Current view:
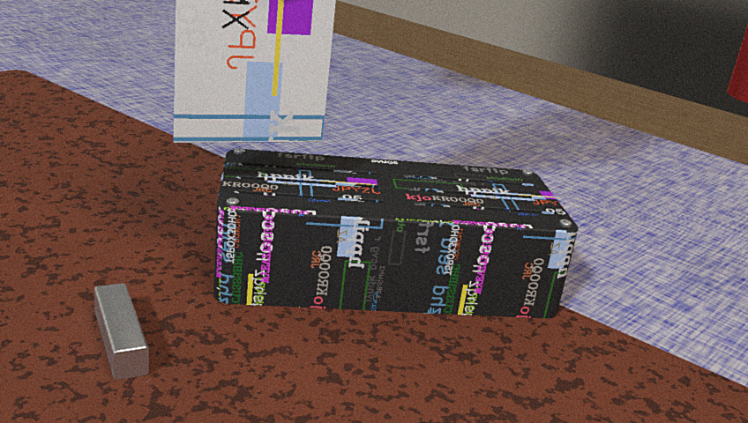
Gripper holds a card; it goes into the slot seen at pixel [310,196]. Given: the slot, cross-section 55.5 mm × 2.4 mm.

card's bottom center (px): (250, 142)

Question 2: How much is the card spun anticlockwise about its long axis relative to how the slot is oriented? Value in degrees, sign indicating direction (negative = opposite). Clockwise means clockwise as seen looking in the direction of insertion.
+15
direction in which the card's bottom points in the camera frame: [-0.12, 0.91, 0.39]
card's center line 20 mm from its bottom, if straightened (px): (253, 88)

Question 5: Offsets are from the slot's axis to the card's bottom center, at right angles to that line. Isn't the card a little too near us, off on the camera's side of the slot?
No

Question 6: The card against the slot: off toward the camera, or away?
away
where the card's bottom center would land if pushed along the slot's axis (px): (247, 188)

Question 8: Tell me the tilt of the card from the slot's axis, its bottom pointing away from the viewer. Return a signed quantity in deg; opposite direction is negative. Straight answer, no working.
-1

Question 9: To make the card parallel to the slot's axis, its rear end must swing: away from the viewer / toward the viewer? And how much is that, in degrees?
1° toward
